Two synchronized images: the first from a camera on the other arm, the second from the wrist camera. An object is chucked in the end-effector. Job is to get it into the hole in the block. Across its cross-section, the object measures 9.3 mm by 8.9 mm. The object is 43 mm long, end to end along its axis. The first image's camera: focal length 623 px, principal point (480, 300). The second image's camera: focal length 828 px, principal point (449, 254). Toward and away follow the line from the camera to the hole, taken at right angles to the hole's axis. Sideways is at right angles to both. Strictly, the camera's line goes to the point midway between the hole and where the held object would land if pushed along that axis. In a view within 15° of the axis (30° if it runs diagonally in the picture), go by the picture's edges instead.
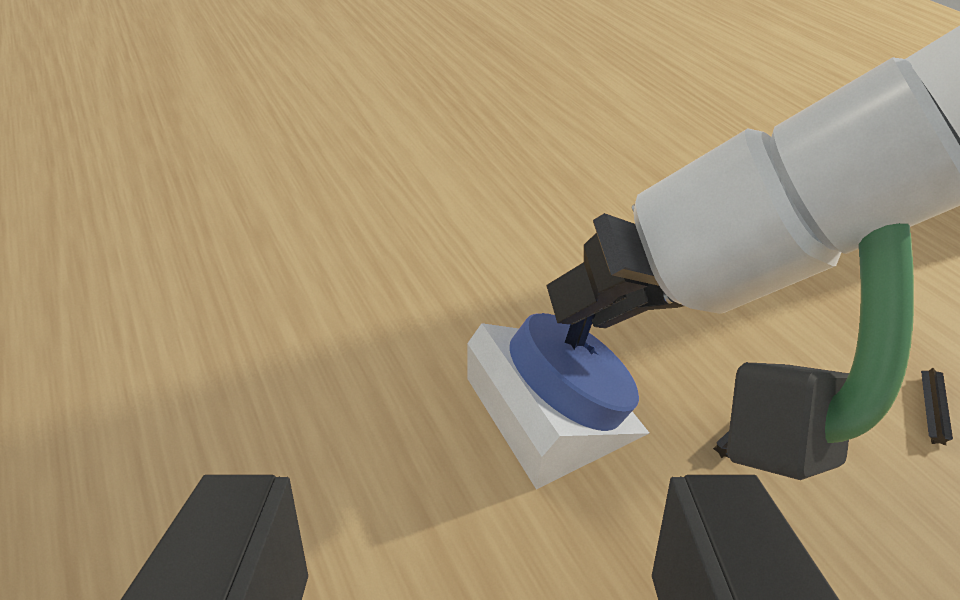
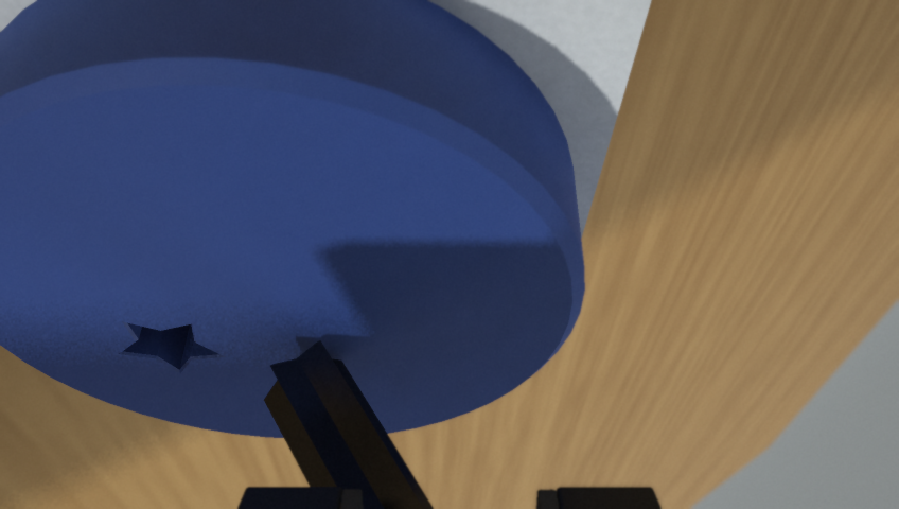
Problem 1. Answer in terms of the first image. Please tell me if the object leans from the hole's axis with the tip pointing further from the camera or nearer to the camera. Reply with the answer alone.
Further
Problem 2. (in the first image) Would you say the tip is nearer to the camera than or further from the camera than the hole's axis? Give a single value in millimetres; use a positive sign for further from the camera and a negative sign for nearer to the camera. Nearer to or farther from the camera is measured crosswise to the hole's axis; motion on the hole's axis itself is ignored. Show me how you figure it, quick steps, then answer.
The first image: tip at (574, 342), hole at (590, 348)
The second image: tip at (299, 369), hole at (168, 346)
Let g be the gap along the axis, d the offset away from the first image's camera, and s the offset to the right in the first image
s ≈ -7.6 mm
In the first image it looks -2.5 mm out along the axis: 0.93 g + 0.36 d = -2.5
In the second image it looks 13.7 mm across the axis (right is positive): -0.65 d - 0.76 s = 13.7
Solving: g = 2.0 mm, d = -12.2 mm
=> -12.2
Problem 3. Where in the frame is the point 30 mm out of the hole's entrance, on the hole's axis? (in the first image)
(628, 301)
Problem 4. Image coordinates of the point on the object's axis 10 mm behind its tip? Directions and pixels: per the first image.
(578, 328)
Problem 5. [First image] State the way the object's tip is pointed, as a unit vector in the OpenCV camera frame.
[-0.10, 0.66, 0.74]
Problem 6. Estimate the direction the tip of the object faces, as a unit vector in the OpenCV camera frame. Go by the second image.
[-0.52, -0.66, 0.54]
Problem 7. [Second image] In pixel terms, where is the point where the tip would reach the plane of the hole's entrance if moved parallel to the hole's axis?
(301, 351)
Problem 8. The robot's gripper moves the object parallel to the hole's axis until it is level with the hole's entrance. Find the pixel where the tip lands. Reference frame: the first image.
(571, 345)
